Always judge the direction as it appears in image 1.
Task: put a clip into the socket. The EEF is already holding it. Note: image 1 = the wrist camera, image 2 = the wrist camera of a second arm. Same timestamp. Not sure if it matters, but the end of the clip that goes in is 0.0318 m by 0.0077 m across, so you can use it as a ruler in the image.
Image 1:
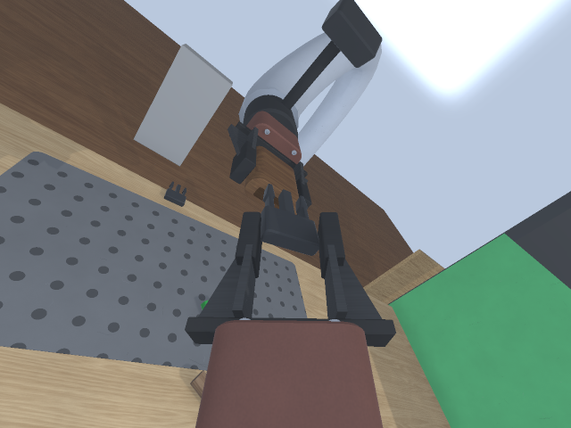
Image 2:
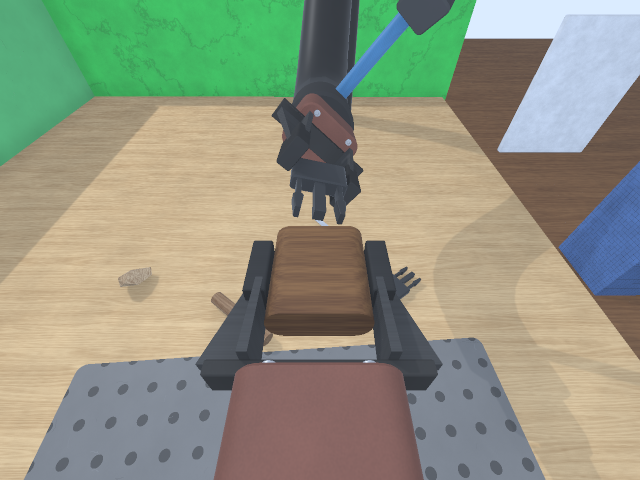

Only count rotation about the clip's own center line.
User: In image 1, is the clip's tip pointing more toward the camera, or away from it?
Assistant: Away

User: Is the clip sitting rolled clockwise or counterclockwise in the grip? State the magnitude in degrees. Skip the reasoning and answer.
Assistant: Clockwise, 28°
